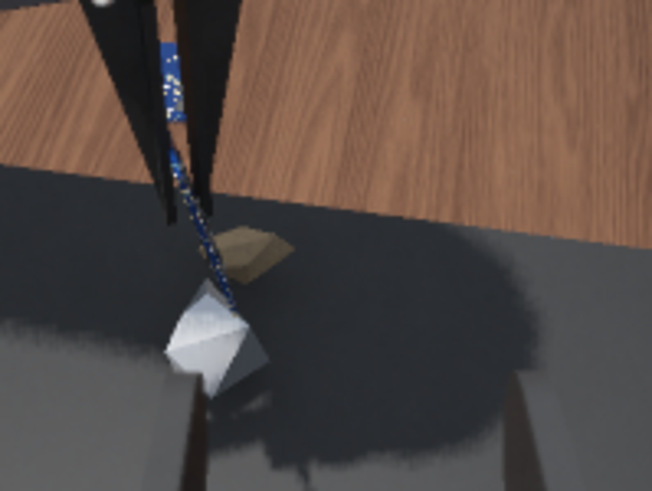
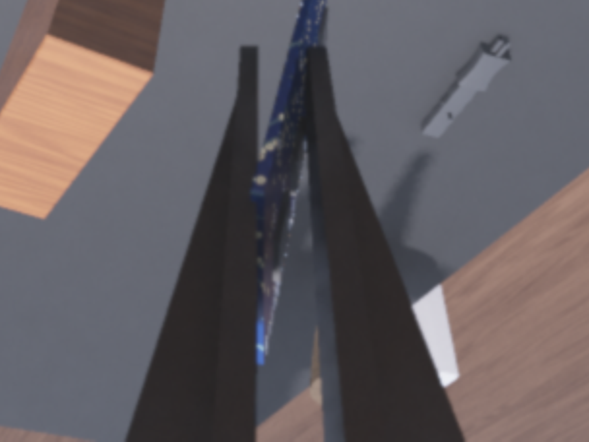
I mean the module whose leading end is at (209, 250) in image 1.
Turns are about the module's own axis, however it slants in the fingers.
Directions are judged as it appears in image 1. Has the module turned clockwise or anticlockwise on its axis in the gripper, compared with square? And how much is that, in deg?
12° anticlockwise

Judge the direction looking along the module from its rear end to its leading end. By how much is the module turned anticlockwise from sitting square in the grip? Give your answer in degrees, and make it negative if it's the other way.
-12
